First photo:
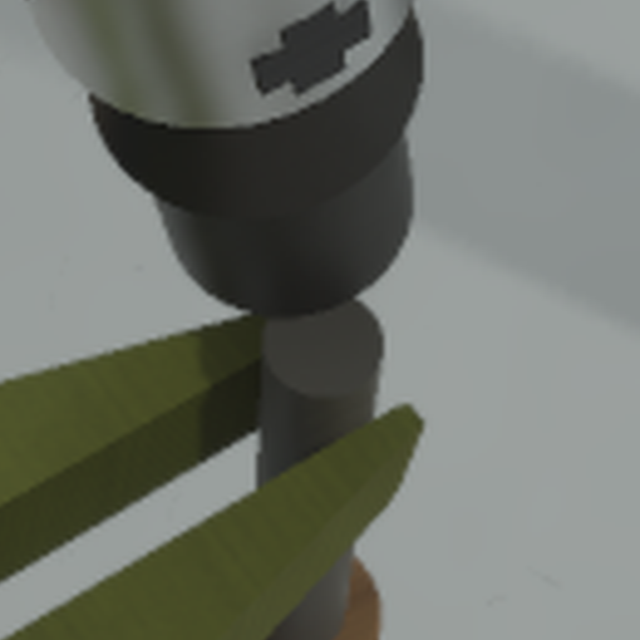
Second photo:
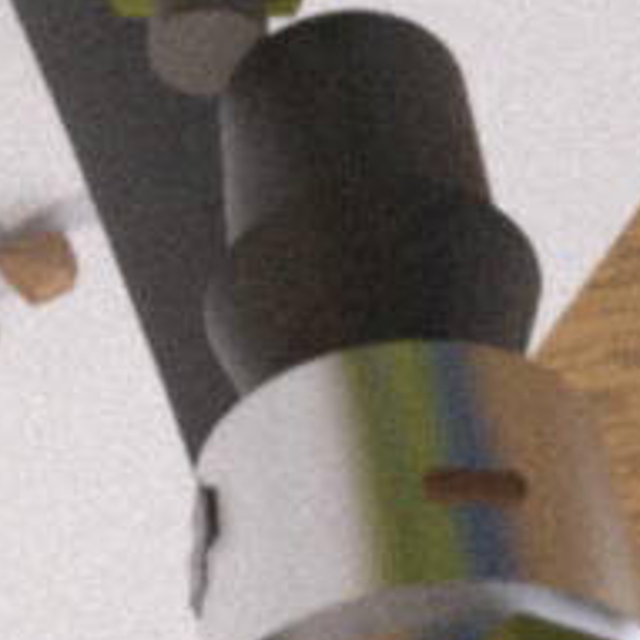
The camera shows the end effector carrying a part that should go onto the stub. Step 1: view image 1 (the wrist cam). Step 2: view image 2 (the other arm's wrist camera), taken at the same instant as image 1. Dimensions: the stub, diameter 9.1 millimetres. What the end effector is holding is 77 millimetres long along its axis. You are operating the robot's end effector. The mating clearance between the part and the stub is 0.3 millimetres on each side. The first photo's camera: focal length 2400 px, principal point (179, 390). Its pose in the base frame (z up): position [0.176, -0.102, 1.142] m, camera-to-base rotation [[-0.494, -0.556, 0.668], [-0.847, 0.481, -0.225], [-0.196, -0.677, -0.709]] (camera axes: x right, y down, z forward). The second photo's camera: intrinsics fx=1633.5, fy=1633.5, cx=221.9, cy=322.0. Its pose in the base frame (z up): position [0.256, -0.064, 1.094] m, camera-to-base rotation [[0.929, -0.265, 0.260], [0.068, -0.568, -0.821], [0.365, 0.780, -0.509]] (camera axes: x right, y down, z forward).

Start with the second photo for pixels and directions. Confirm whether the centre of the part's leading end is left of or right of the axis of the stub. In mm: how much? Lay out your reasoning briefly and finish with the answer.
Leading end at (343, 108), stub at (209, 53)
Gap along the axis ≈ 1.6 mm
Pushed straight on, it lands at (342, 93)
Its miss has a component of 130.7 px right
Scale that way ≈ 13.16 px/mm
Offset = 130.7 / 13.16 = 9.9 mm
Answer: 9.9 mm right

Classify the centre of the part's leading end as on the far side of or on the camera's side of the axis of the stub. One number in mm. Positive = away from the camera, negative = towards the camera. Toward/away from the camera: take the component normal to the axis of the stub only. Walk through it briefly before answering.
The second photo: leading end at (343, 108), stub at (209, 53)
The first photo: leading end at (289, 204), stub at (323, 342)
Let g be the gap along the axis, d the offset away from the second photo's camera, and s the offset to the right in the second photo
s ≈ 9.9 mm
In the second photo it looks 4.3 mm out along the axis: 0.72 g + 0.69 d - 0.04 s = 4.3
In the first photo it looks -3.6 mm across the axis (right is positive): 0.7 d - 0.72 s = -3.6
Solving: g = 1.7 mm, d = 5.0 mm
Answer: 5.0

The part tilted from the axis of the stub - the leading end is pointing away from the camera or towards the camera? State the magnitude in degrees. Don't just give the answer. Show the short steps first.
If it were straight, the part would be seen about 48° from end-on
It's seen about 39° from end-on
Its rear end leans 48 - 39 = 9° towards the camera, so its leading end points away from the camera
Answer: 9 degrees away

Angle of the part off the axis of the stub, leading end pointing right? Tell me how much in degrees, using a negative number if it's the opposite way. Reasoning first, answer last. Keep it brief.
Leading end at (343, 108)
30 mm back along its center line: (388, 405)
If it were straight, that would be at (368, 448)
The difference has a component of 18.4 px right
At about 15.41 px/mm, that's 18.4 / 15.41 = 1.2 mm
Its rear end leans asin(1.2 / 30) = 2° that way, so its leading end points left
Answer: -2
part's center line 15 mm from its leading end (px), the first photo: (265, 110)
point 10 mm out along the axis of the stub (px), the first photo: (329, 277)
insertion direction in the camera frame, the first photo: [0.01, 0.44, 0.90]
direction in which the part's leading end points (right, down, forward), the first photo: [0.15, 0.37, 0.92]
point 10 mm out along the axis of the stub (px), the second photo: (211, 155)
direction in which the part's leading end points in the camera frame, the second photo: [-0.04, -0.72, 0.69]
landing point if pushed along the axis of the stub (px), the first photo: (288, 215)
